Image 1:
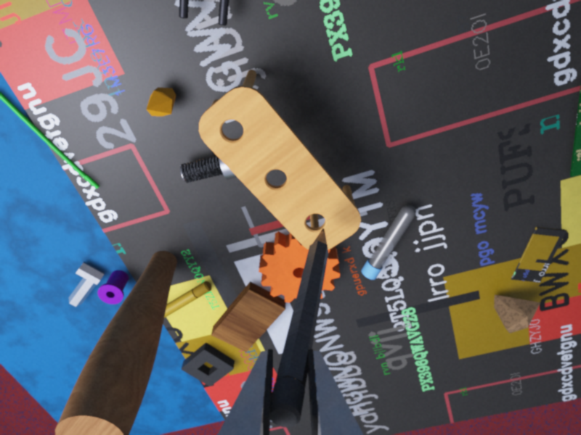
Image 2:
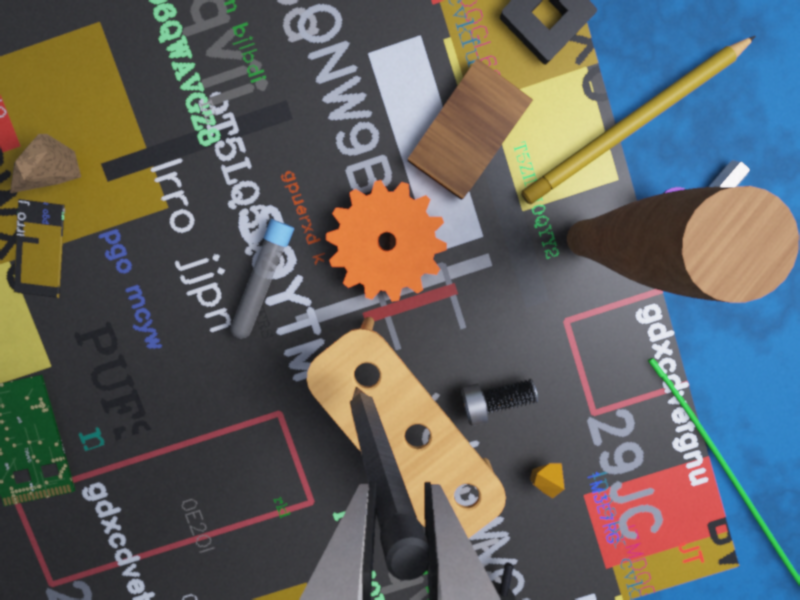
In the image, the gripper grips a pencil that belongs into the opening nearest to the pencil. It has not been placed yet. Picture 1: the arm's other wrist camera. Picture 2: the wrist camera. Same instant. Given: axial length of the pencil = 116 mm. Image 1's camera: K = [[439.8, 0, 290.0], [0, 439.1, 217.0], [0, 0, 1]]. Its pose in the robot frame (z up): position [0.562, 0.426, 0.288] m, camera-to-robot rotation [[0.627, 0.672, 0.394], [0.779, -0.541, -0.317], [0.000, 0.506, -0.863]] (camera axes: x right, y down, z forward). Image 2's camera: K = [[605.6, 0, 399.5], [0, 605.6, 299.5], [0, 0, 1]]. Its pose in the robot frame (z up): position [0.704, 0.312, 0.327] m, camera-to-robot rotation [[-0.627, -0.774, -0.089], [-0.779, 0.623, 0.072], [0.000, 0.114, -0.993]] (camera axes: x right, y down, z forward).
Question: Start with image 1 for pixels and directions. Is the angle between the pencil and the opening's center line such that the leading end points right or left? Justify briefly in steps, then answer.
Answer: Leading end at (323, 229)
50 mm back along its center line: (311, 285)
If it were straight, that would be at (331, 291)
The difference has a component of 18.7 px left
At about 2.38 px/mm, that's 18.7 / 2.38 = 7.9 mm
Its tail end leans asin(7.9 / 50) = 9° that way, so its leading end points right
So: right

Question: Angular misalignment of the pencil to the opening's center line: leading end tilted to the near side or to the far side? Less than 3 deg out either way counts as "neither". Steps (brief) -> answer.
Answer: Leading end at (323, 229)
50 mm back along its center line: (311, 285)
If it were straight, that would be at (331, 291)
The difference has a component of 7.3 px to the near side
At about 1.85 px/mm, that's 7.3 / 1.85 = 3.9 mm
Its tail end leans asin(3.9 / 50) = 4° that way, so its leading end points to the far side
So: far side

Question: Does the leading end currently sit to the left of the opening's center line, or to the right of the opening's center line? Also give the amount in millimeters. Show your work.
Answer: Leading end at (323, 229), opening at (315, 222)
Gap along the axis ≈ 10.0 mm
Pushed straight in, it lands at (322, 219)
Its miss has a component of 6.8 px right
Scale that way ≈ 1.85 px/mm
Offset = 6.8 / 1.85 = 3.7 mm
So: 3.7 mm right

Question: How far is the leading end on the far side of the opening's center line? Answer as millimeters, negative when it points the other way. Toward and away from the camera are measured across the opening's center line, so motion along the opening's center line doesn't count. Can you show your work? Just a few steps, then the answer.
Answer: Image 1: leading end at (323, 229), opening at (315, 222)
Image 2: leading end at (356, 387), opening at (366, 376)
Let g be the gap along the axis, d the offset away from image 1's camera, and s the offset to the right in image 1
s ≈ 3.7 mm
In image 1 it looks 3.6 mm out along the axis: 0.52 g + 0.86 d - 0.01 s = 3.6
In image 2 it looks 5.3 mm out along the axis: 0.24 g - 0.91 d + 0.33 s = 5.3
Solving: g = 10.0 mm, d = -1.8 mm
So: -1.8
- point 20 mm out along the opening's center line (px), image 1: (317, 243)
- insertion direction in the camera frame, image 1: [0.00, -0.51, 0.86]
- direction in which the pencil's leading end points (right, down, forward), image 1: [0.17, -0.45, 0.88]
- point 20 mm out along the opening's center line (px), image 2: (363, 388)
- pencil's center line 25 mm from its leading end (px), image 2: (363, 409)
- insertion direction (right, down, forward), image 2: [0.00, -0.11, 0.99]
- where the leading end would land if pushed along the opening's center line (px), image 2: (358, 381)
